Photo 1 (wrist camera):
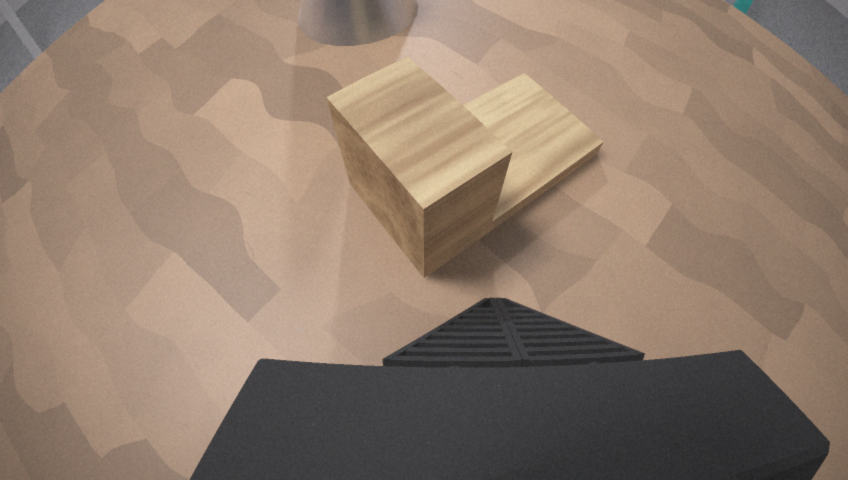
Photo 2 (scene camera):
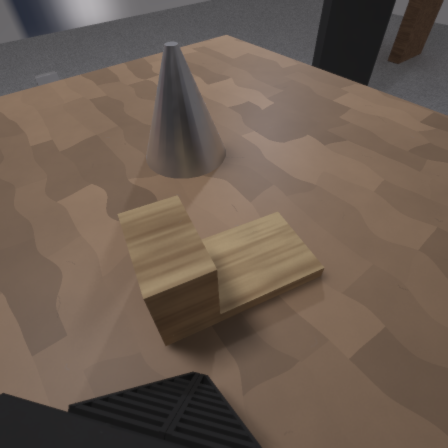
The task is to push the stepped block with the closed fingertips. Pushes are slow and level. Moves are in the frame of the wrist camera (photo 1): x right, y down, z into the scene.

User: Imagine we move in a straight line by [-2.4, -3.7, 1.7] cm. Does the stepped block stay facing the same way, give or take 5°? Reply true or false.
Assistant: false

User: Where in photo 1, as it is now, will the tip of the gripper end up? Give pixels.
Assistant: [424, 214]

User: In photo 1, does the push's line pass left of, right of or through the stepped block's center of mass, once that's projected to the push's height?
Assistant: Left of it
